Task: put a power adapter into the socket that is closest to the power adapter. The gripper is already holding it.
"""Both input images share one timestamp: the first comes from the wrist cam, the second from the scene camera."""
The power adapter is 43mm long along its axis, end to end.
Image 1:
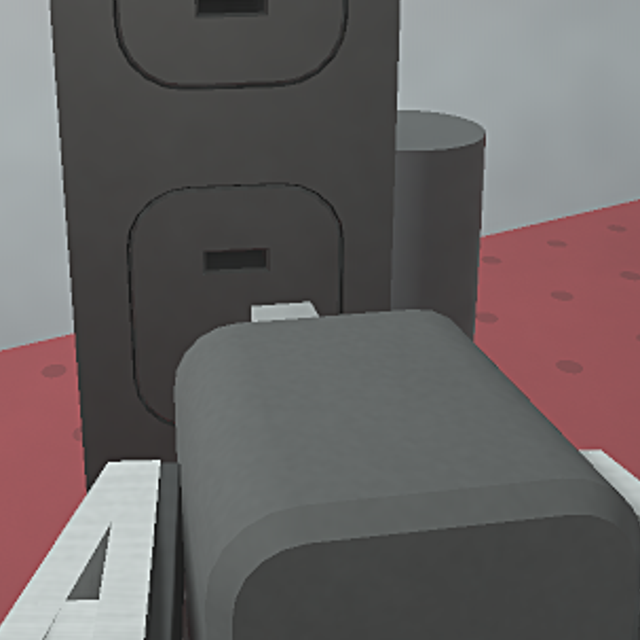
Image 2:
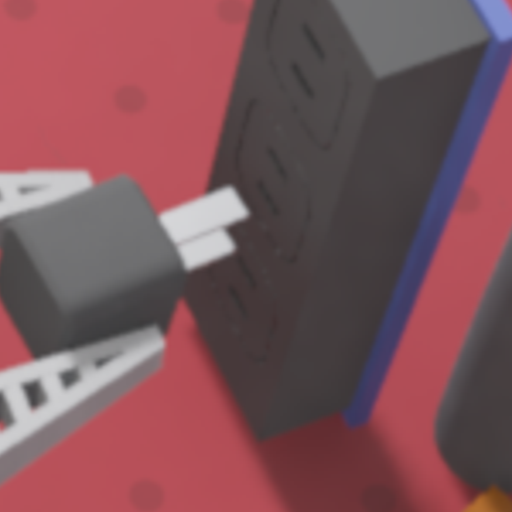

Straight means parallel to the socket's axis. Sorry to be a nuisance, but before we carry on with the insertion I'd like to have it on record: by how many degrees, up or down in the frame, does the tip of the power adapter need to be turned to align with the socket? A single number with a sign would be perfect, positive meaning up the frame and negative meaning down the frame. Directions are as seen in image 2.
-2°
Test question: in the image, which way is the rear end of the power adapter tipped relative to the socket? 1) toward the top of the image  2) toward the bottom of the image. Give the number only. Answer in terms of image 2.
2
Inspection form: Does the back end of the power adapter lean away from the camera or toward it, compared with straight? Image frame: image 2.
The back end leans 5° toward the camera.
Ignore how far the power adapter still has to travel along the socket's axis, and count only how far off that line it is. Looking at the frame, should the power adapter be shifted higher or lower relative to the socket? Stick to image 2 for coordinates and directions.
Higher
